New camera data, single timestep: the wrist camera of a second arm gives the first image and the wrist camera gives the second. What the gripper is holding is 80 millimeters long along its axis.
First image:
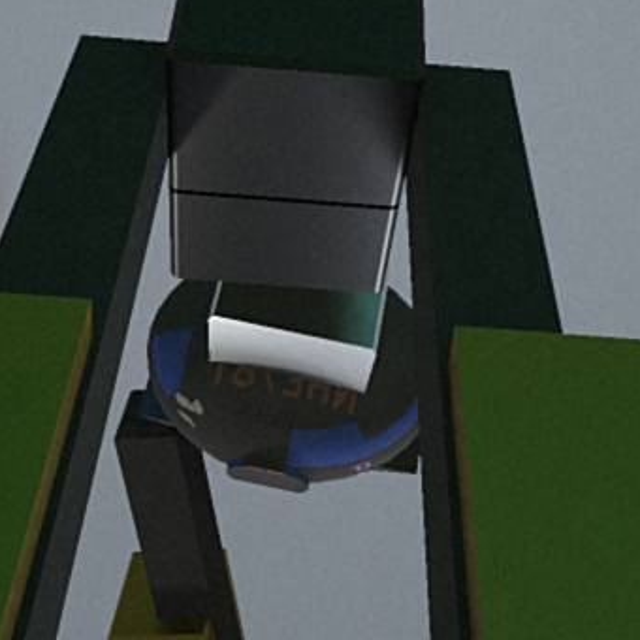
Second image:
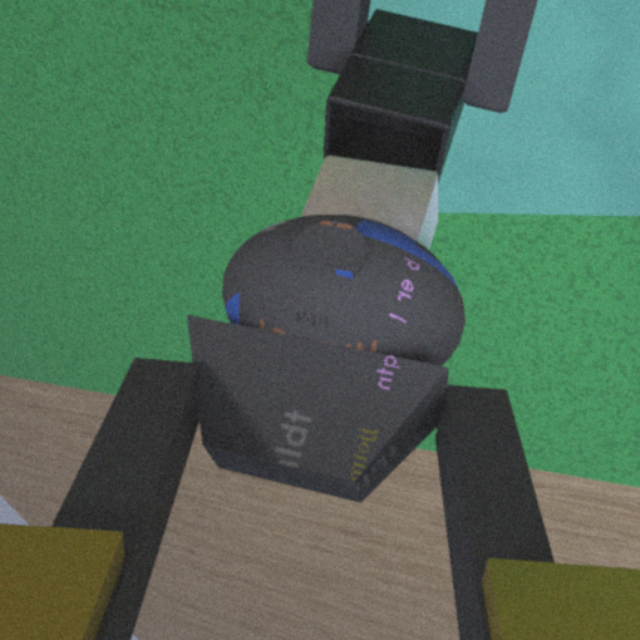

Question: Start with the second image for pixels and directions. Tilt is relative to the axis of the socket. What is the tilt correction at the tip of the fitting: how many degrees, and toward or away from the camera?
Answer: 10.4° away from the camera
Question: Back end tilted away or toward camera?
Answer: away
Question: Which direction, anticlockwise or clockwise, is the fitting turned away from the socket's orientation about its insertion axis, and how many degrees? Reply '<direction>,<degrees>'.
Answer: anticlockwise,7.7
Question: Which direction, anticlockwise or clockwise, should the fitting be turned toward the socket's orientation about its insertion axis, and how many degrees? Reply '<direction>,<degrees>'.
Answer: clockwise,7.7
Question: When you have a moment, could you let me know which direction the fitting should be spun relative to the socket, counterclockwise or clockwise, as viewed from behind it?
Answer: Clockwise
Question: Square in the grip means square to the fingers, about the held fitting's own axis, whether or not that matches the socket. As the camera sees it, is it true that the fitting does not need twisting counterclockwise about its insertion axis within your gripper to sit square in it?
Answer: Yes
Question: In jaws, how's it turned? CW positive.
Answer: -10.4°
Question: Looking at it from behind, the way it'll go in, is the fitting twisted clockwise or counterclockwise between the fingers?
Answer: counterclockwise
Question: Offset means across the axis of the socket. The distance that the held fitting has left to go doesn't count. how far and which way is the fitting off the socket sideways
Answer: 4 mm right
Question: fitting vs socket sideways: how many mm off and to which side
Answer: 4 mm, right
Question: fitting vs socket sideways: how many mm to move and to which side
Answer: 4 mm, left
